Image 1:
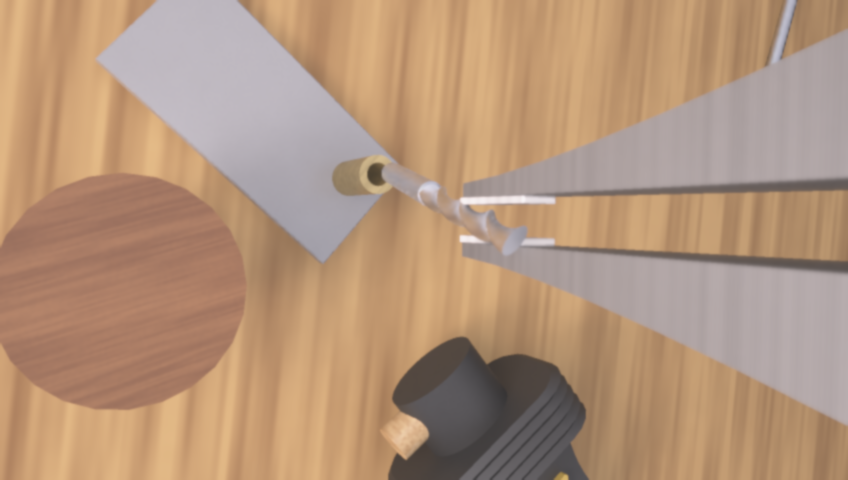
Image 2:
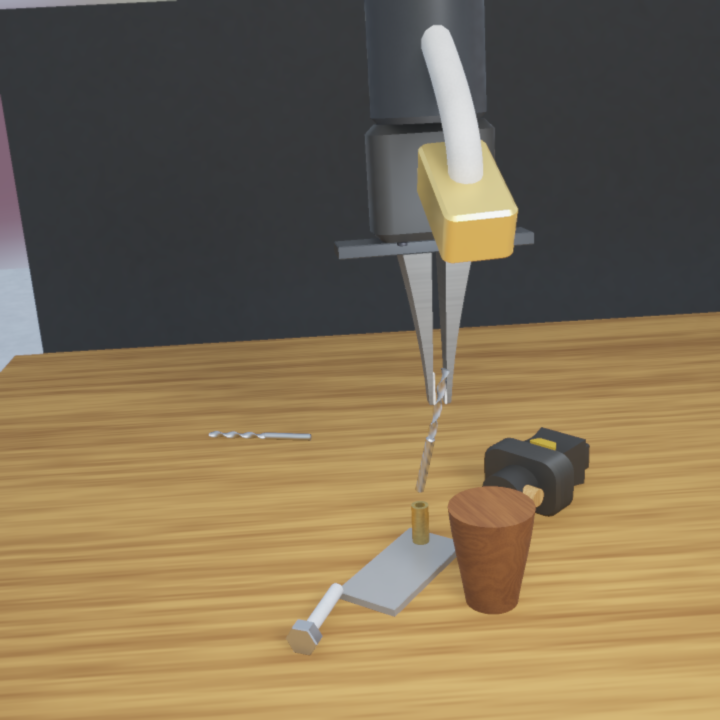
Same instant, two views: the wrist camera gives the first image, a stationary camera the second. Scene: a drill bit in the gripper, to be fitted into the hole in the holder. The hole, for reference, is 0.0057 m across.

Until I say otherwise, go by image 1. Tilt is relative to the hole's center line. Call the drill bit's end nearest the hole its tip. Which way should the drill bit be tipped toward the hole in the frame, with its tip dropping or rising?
dropping
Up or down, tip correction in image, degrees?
Down 9°
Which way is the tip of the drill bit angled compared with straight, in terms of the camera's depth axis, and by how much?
Away from the camera, 10°
